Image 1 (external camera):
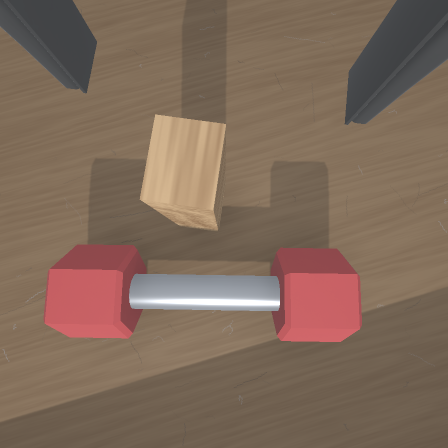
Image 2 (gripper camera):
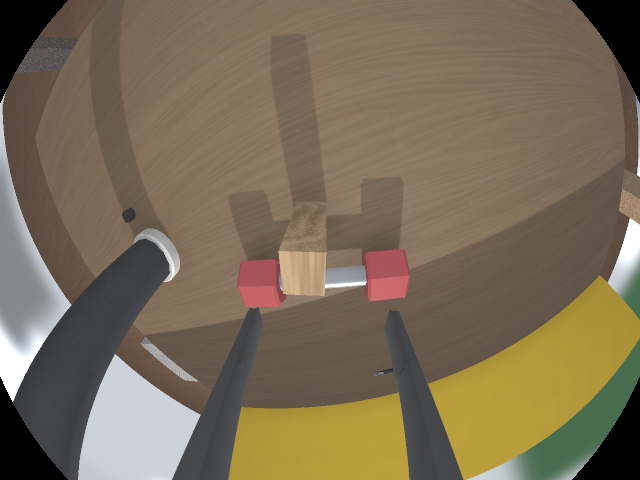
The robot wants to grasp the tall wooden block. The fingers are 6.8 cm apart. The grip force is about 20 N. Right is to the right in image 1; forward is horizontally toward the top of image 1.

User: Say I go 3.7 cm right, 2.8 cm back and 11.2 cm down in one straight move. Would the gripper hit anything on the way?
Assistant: Yes
